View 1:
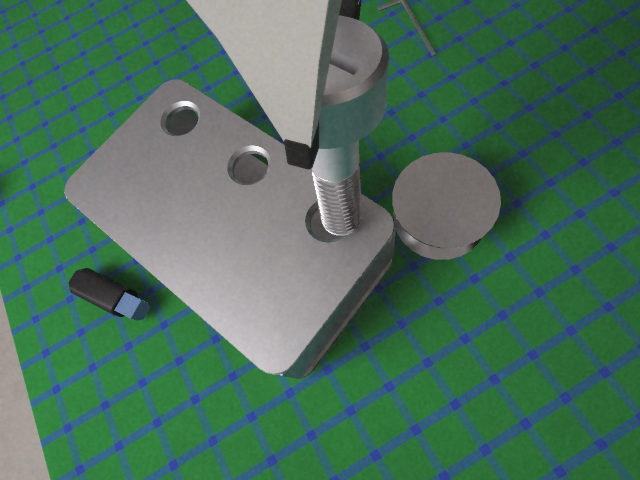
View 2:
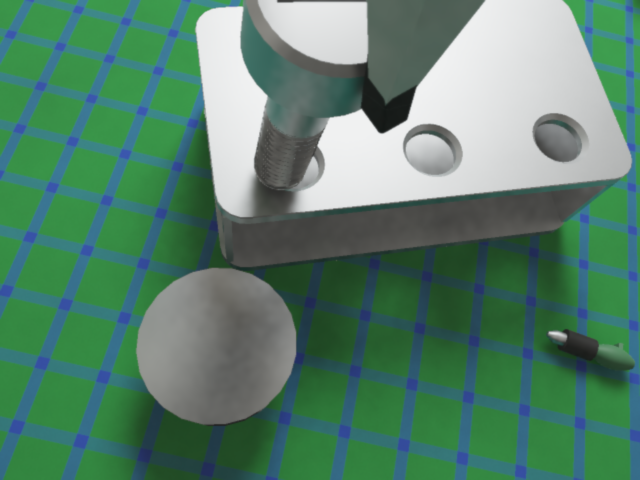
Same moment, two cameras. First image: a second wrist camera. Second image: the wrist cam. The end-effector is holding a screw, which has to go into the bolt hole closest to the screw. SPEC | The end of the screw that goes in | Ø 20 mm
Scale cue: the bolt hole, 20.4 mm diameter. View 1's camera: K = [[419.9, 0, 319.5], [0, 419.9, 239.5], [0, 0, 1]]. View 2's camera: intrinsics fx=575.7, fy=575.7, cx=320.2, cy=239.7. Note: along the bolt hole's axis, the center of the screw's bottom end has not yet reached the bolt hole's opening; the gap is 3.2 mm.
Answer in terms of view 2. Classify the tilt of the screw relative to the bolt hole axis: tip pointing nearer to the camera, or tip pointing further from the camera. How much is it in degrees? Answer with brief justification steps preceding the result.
Tip at (279, 165)
50 mm back along its center line: (301, 98)
If it were straight, that would be at (289, 79)
The difference has a component of 15.5 px nearer to the camera
At about 2.88 px/mm, that's 15.5 / 2.88 = 5.4 mm
Its upper end leans asin(5.4 / 50) = 6° that way, so its tip points further from the camera
=> 6° further
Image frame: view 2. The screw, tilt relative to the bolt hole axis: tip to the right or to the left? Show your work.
Tip at (279, 165)
50 mm back along its center line: (301, 98)
If it were straight, that would be at (289, 79)
The difference has a component of 14.7 px to the right
At about 3.51 px/mm, that's 14.7 / 3.51 = 4.2 mm
Its upper end leans asin(4.2 / 50) = 5° that way, so its tip points to the left
=> Left
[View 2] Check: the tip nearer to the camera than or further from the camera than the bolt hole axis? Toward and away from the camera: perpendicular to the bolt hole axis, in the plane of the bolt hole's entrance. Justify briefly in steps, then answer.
View 2: tip at (279, 165), bolt hole at (293, 162)
View 1: tip at (341, 218), bolt hole at (329, 219)
Let g be the gap along the axis, d the offset away from view 2's camera, and s the offset to the right in view 2
s ≈ -4.8 mm
In view 2 it looks -2.1 mm out along the axis: 0.5 g + 0.86 d + 0.02 s = -2.1
In view 1 it looks -1.4 mm out along the axis: 0.4 g - 0.33 d + 0.85 s = -1.4
Solving: g = 3.2 mm, d = -4.2 mm
=> Nearer
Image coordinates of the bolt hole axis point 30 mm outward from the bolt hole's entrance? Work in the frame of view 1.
(321, 192)
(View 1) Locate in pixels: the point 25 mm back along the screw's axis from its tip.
(337, 189)
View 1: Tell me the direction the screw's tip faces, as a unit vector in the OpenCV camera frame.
[0.10, 0.46, 0.88]
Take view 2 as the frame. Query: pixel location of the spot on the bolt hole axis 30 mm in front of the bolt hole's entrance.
(300, 116)
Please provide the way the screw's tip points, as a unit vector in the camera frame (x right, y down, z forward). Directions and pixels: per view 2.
[-0.19, 0.26, 0.95]
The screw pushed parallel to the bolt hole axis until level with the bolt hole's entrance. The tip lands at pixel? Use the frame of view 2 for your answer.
(279, 170)
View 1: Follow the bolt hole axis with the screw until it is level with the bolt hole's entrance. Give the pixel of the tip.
(341, 221)
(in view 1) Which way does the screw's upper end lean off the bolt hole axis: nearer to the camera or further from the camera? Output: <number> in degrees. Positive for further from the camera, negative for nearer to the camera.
+7
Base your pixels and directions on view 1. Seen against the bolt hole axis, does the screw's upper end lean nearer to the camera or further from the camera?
Further
